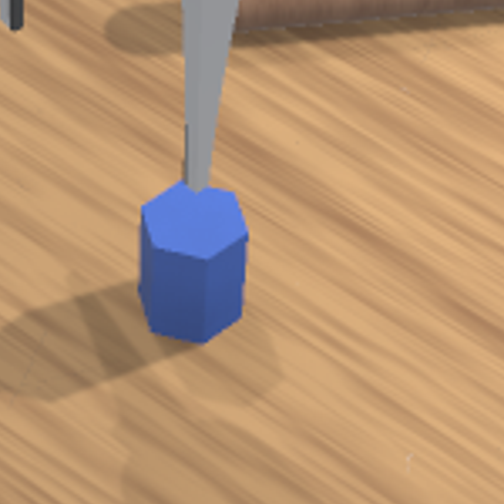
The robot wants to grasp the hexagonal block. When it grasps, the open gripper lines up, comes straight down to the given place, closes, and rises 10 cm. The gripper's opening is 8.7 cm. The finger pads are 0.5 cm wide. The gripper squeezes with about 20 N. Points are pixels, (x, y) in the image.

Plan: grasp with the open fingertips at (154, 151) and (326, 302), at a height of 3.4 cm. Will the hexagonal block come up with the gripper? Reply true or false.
false
